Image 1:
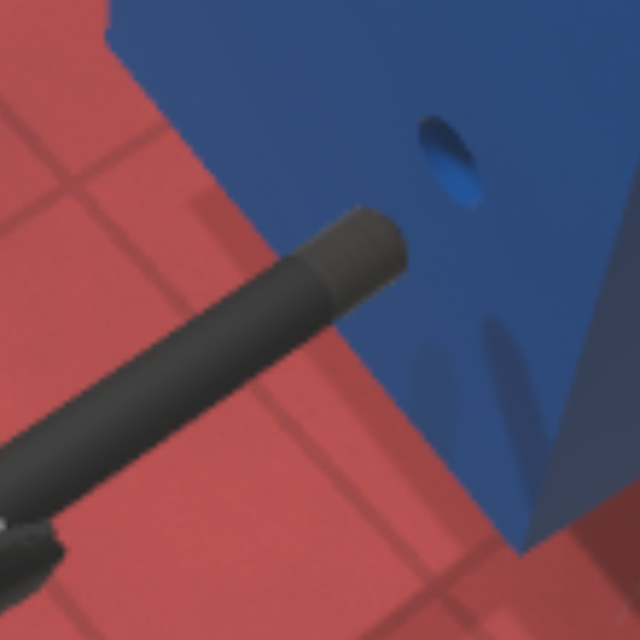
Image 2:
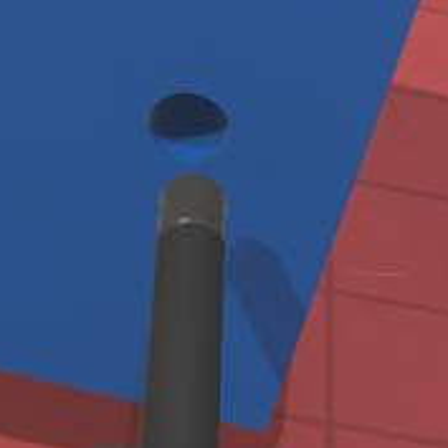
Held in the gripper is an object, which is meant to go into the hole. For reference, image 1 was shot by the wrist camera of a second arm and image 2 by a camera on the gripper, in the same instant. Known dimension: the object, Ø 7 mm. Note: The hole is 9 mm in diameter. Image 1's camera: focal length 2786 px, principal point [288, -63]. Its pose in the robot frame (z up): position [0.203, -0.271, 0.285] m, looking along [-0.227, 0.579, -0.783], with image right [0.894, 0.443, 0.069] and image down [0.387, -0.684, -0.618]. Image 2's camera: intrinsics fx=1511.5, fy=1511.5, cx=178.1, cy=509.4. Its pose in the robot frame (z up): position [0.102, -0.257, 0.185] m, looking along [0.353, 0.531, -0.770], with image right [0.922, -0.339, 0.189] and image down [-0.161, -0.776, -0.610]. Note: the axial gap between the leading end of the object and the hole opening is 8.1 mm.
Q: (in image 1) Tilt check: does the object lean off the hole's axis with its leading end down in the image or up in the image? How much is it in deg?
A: Up, 3 degrees
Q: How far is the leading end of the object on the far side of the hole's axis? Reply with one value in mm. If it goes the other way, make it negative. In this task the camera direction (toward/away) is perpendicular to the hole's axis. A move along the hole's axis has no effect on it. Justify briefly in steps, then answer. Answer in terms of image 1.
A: Image 1: leading end at [387, 236], hole at [450, 161]
Image 2: leading end at [193, 195], hole at [188, 127]
Let g be the gap along the axis, d the offset away from image 1's camera, and s the offset downward in image 1
s ≈ 2.9 mm
In image 1 it looks 7.9 mm out along the axis: 0.91 g + 0.42 d = 7.9
In image 2 it looks 6.7 mm out along the axis: 0.6 g + 0.72 d + 0.35 s = 6.7
Solving: g = 8.2 mm, d = 1.1 mm
So: +1.1
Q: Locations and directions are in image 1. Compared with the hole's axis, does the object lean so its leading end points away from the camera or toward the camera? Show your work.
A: If it were straight, the object would be seen about 67° from end-on
It's seen about 63° from end-on
Its back end leans 67 - 63 = 4° toward the camera, so its leading end points away from the camera
So: Away
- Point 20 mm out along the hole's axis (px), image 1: [262, 269]
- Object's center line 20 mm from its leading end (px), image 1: [209, 357]
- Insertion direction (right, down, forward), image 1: [0.81, -0.42, 0.40]
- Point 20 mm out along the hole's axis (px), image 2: [162, 247]
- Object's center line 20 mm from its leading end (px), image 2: [186, 320]
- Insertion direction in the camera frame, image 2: [0.13, -0.76, 0.64]
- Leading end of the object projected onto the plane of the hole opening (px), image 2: [202, 149]
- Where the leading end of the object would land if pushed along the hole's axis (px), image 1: [461, 193]
